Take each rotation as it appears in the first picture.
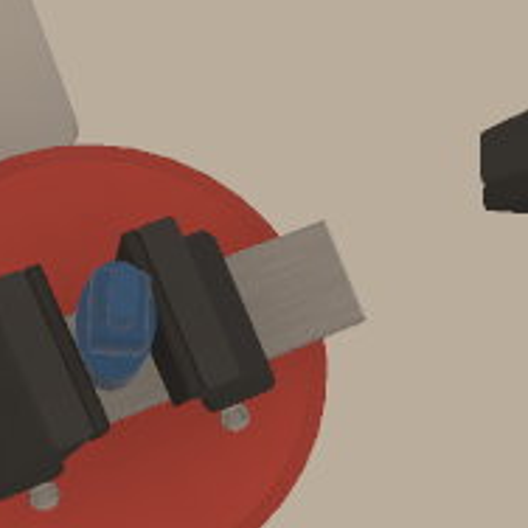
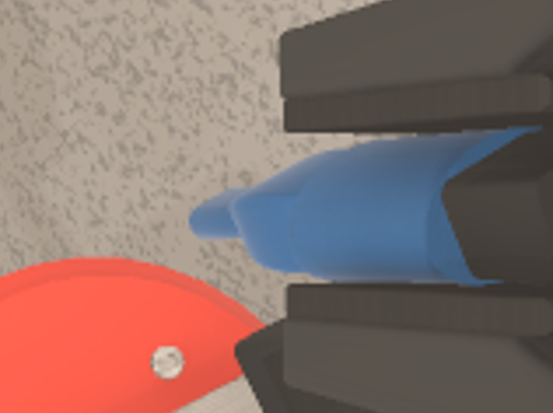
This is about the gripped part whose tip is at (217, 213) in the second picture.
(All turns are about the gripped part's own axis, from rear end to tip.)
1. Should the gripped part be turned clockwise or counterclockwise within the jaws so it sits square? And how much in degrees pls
counterclockwise, 25.3°
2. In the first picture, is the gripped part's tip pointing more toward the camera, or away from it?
toward
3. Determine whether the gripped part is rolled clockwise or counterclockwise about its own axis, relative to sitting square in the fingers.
clockwise
